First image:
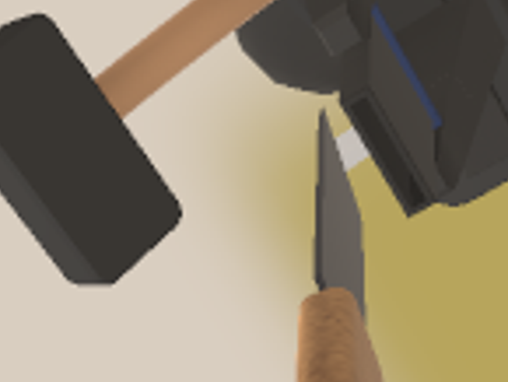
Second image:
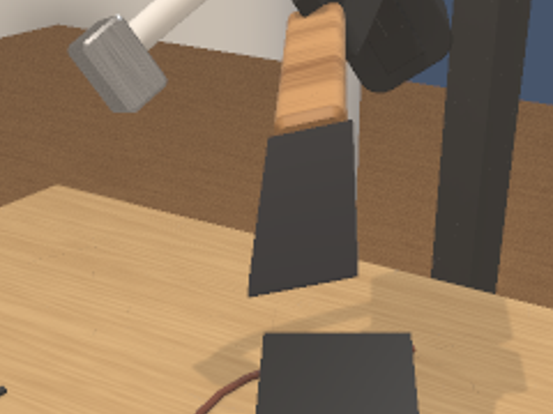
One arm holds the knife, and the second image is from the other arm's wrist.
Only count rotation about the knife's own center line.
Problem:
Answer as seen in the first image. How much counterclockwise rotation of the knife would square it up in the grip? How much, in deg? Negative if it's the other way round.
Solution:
-20.2
